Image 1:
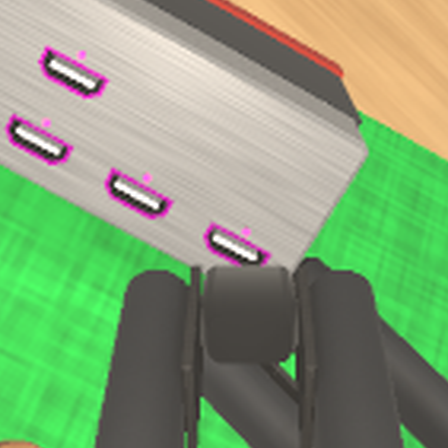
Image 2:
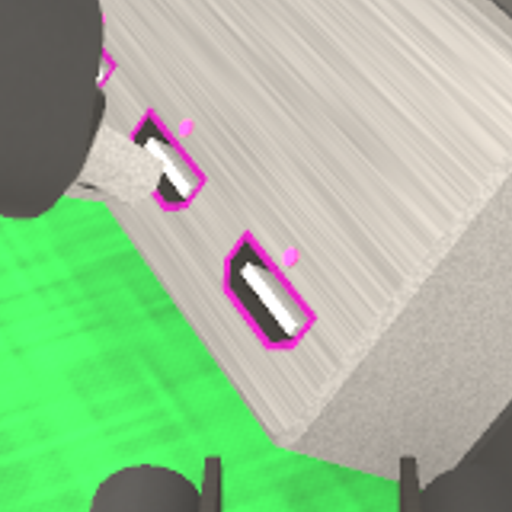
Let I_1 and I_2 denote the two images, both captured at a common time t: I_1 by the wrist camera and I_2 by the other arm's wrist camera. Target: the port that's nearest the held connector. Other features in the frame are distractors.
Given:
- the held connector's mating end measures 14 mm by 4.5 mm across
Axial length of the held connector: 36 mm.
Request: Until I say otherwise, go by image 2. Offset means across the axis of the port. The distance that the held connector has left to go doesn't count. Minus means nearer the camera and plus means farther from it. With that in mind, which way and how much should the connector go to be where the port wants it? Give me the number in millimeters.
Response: +2.3 mm
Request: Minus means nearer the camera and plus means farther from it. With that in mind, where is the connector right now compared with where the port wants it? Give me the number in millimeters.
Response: -2.3 mm
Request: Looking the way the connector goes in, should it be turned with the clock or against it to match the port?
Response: With it
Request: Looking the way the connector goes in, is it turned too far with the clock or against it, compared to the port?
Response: Against it
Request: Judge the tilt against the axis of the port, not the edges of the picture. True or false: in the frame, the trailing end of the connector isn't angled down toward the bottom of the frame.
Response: True
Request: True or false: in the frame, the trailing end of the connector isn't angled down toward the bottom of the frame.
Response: True
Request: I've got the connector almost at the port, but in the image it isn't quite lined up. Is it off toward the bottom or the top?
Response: top
